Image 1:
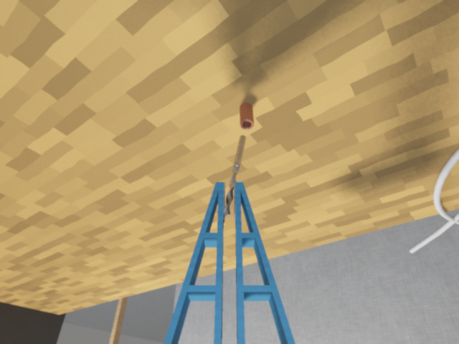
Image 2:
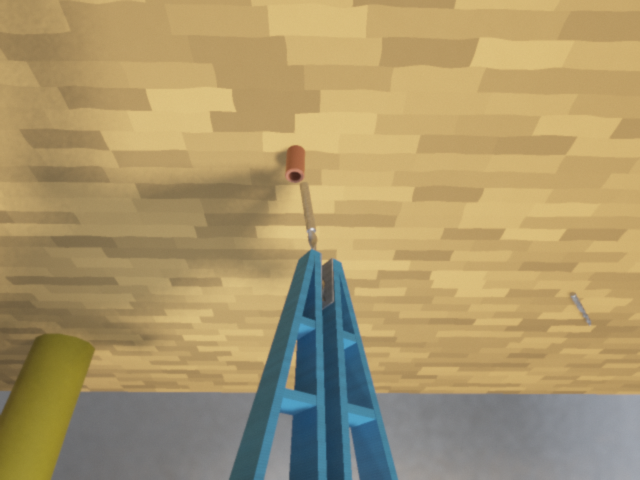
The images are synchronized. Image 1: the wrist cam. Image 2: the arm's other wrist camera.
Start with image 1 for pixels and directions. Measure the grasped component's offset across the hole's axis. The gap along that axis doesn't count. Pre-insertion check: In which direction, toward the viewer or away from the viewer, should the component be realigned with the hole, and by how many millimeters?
Toward the viewer, 3.2 mm
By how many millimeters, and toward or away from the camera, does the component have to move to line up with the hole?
3.2 mm toward the camera.
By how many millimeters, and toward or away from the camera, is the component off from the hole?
3.2 mm away from the camera.
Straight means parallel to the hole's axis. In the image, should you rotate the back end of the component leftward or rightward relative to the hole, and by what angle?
Rightward, 10°
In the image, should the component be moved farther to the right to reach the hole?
Yes
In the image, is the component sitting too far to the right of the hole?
No
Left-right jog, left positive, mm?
-2.5 mm
